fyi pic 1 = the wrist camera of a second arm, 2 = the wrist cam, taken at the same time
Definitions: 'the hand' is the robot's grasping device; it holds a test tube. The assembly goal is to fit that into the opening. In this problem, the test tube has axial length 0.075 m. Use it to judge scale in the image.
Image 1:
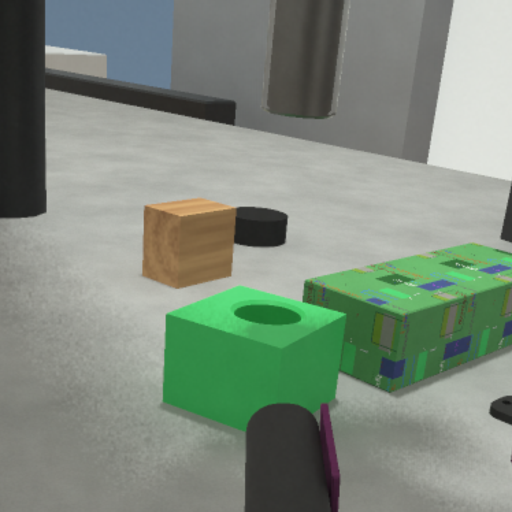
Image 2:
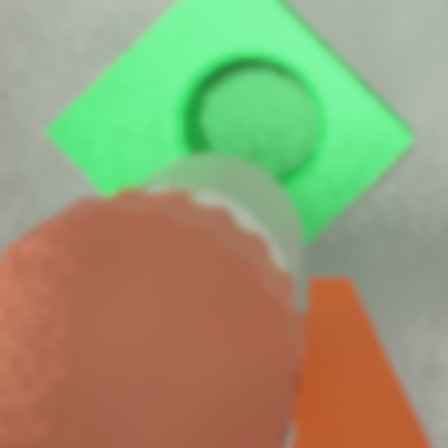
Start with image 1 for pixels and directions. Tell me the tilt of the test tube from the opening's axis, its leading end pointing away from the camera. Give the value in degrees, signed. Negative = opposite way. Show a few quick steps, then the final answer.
If it were straight, the test tube would be seen about 84° from end-on
It's seen about 83° from end-on
Its tail end leans 84 - 83 = 1° toward the camera, so its leading end points away from the camera
Answer: 1
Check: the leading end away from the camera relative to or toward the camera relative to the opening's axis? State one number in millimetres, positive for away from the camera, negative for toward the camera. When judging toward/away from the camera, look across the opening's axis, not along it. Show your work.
Leading end at x=298, y=113, opening at x=268, y=311
Gap along the axis ≈ 73.8 mm
Pushed straight in, it lands at x=277, y=321
Its miss has a component of 8.8 px toward the camera
Scale that way ≈ 0.87 px/mm
Offset = 8.8 / 0.87 = 10.1 mm
Answer: -10.1
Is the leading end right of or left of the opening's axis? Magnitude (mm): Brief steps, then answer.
Leading end at x=298, y=113, opening at x=268, y=311
Gap along the axis ≈ 73.8 mm
Pushed straight in, it lands at x=277, y=321
Its miss has a component of 10.4 px right
Scale that way ≈ 2.66 px/mm
Offset = 10.4 / 2.66 = 3.9 mm
Answer: Right, 3.9 mm
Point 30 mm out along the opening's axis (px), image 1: x=275, y=234
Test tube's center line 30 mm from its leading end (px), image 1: x=308, y=15
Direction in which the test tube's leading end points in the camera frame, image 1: [-0.09, 0.90, 0.43]
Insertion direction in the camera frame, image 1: [-0.08, 0.91, 0.41]
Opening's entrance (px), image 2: x=249, y=126
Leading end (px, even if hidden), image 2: x=213, y=240
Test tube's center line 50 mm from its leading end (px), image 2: x=164, y=316
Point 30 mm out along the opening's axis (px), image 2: x=235, y=139
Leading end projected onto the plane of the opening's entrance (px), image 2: x=254, y=182
